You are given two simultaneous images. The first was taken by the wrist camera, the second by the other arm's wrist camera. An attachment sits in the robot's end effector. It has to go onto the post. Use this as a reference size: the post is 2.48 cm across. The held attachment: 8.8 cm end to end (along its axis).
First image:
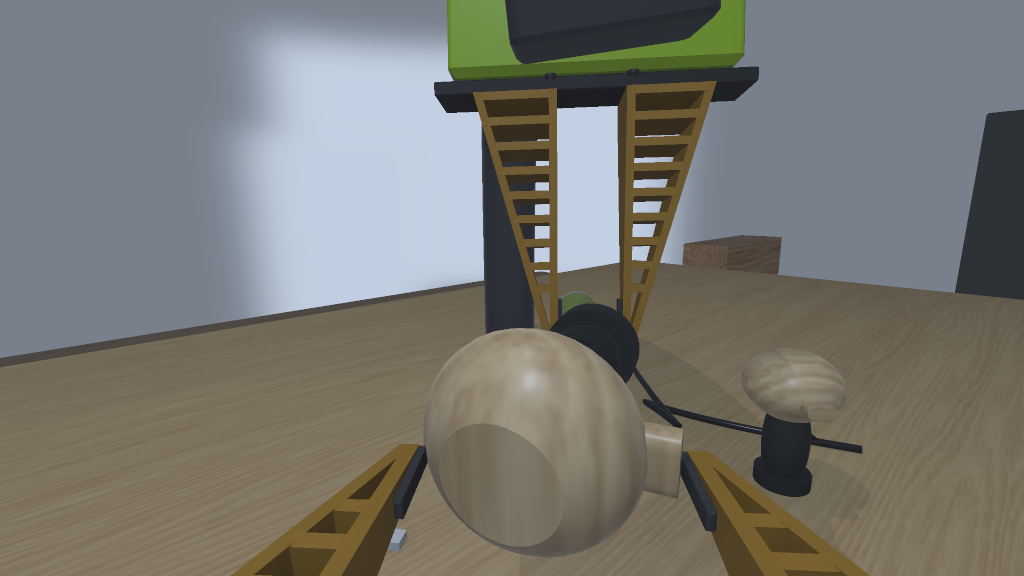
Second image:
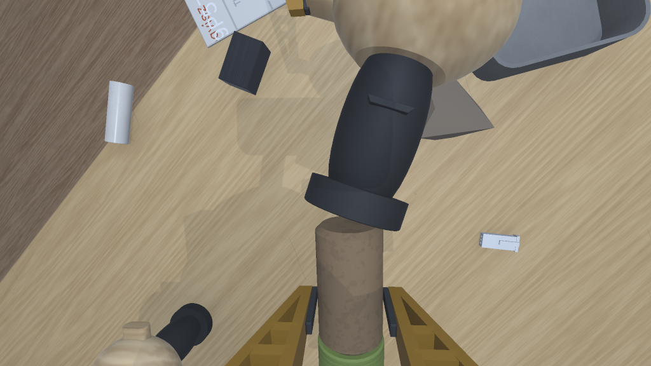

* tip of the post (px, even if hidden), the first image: (595, 358)
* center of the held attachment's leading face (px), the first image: (594, 345)
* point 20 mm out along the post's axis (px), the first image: (601, 373)
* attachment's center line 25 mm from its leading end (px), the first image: (577, 370)
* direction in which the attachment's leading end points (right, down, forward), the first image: [0.41, -0.24, 0.88]
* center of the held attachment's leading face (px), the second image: (351, 213)
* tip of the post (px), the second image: (348, 223)
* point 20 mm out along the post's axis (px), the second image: (347, 169)
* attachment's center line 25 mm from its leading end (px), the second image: (374, 142)
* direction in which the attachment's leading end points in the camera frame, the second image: [-0.31, 0.95, 0.06]
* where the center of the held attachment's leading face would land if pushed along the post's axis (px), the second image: (351, 229)
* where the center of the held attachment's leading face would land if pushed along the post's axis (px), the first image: (593, 341)
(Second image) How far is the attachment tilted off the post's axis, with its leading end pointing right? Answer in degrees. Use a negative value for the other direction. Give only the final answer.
-19
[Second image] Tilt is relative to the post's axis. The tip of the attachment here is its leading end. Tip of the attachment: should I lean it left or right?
Right.
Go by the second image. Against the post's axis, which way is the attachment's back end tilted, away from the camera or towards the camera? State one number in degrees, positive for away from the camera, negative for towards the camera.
9
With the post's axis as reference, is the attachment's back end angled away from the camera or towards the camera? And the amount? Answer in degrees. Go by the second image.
9 deg away
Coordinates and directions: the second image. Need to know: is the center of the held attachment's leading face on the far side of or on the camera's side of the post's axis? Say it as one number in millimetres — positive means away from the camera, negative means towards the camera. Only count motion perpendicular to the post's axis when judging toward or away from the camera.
-7
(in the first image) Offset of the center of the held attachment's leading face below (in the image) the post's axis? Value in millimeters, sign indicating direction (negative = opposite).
-7
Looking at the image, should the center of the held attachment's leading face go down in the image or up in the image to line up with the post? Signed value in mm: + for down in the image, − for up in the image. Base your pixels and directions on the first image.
7
